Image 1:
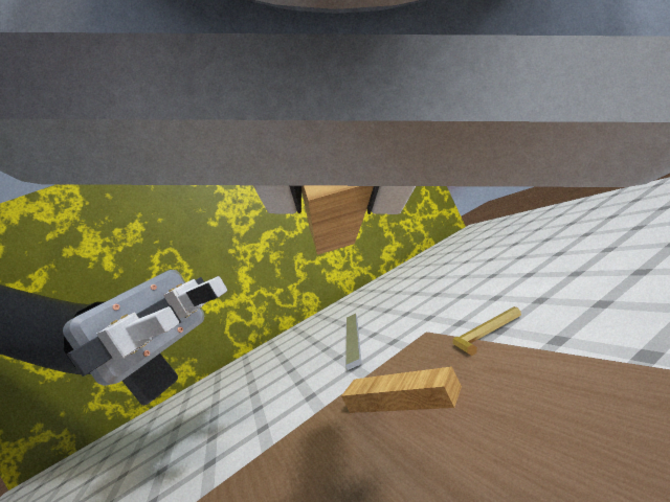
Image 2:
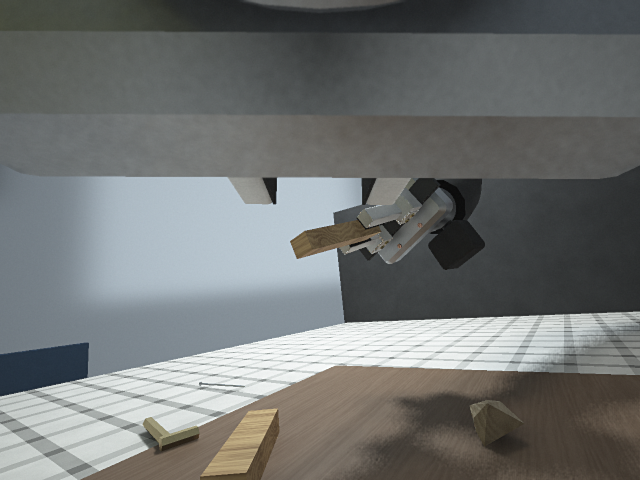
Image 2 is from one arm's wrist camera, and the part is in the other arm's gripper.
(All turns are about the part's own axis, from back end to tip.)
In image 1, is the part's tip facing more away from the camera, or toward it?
Away
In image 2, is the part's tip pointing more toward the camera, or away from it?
Toward
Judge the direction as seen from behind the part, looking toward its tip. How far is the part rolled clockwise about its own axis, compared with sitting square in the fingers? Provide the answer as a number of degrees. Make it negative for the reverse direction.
-17
